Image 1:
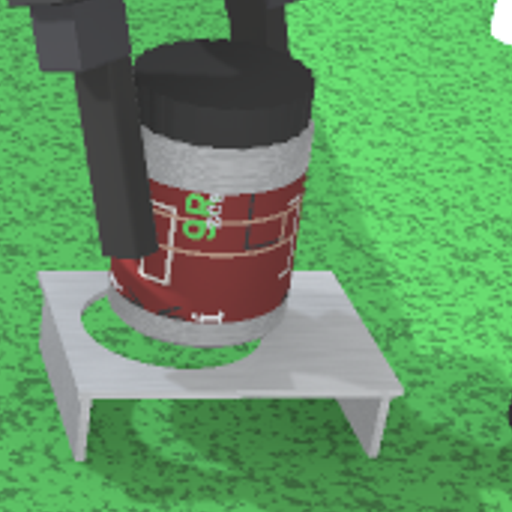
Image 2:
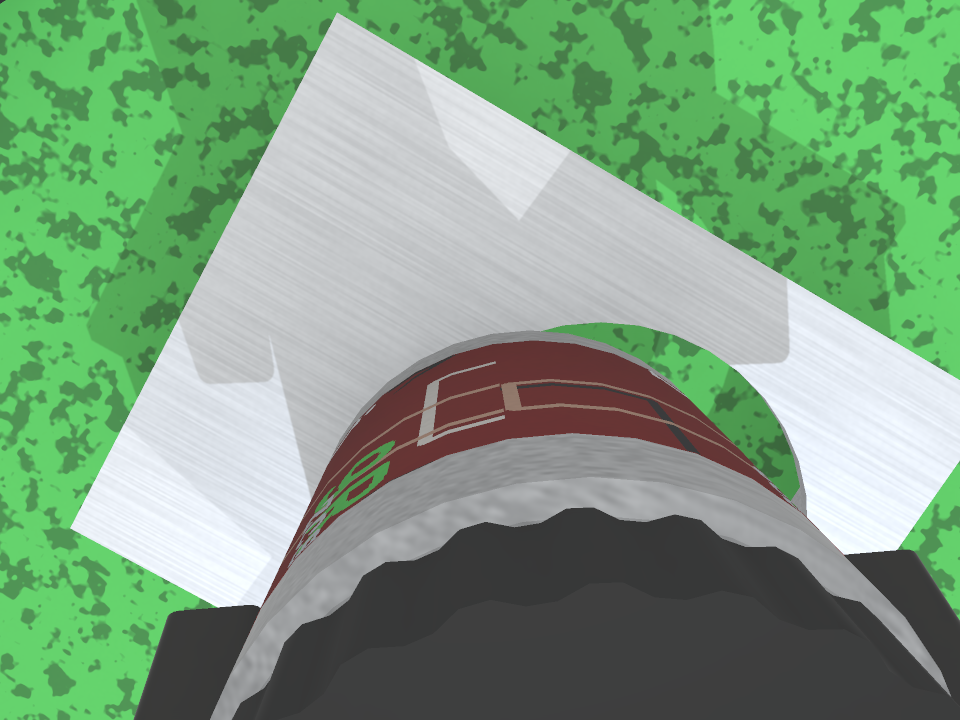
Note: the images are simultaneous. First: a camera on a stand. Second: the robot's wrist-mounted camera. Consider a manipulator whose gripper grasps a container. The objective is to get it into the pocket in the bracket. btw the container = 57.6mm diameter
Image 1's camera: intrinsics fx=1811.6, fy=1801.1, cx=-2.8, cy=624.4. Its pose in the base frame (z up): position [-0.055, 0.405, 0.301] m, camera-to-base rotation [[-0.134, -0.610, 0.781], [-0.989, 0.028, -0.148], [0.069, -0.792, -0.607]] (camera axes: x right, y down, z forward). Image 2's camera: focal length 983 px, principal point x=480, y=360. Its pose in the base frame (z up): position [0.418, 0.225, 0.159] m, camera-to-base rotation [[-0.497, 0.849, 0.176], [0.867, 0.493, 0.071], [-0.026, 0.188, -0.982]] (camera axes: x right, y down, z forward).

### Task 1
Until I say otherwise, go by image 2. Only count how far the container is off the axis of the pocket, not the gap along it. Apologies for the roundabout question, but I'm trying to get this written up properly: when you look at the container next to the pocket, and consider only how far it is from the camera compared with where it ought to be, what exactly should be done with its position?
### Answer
Move it farther from the camera

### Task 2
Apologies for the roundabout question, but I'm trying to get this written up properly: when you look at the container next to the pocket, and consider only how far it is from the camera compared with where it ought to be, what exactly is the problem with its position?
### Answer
It's too close to the camera

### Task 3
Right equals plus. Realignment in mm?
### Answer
10 mm

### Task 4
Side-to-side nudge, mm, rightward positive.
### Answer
10 mm

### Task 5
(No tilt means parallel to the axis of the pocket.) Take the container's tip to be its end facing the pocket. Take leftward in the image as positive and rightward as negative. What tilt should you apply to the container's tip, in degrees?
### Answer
-2°

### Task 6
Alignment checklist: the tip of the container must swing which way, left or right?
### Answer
right
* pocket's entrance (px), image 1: x=171, y=323
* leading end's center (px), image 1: x=196, y=306
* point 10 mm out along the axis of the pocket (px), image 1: x=175, y=295
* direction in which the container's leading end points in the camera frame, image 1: [-0.04, 0.78, 0.63]
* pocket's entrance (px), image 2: x=596, y=528
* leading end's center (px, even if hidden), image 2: x=527, y=535
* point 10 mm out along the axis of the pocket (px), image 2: x=603, y=556
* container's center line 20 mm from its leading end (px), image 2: x=537, y=597
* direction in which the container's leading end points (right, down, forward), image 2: [-0.02, -0.19, 0.98]
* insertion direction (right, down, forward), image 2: [0.03, -0.19, 0.98]
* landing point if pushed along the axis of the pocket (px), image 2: x=526, y=525
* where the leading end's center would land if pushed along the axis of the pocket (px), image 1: x=194, y=316
